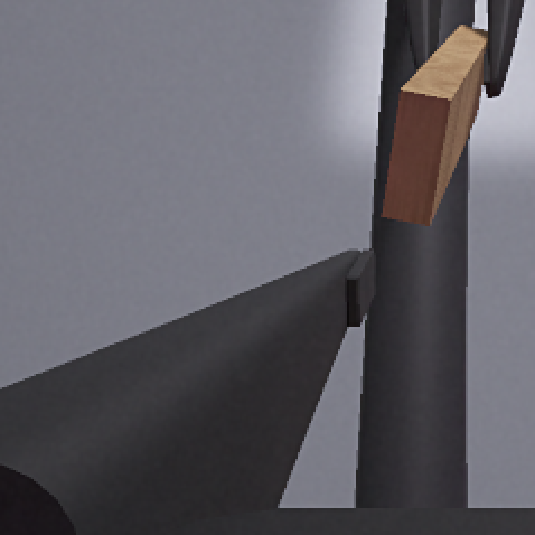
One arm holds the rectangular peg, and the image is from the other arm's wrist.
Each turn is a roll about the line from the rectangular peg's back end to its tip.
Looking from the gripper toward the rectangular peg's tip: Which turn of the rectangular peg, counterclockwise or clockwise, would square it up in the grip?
Clockwise
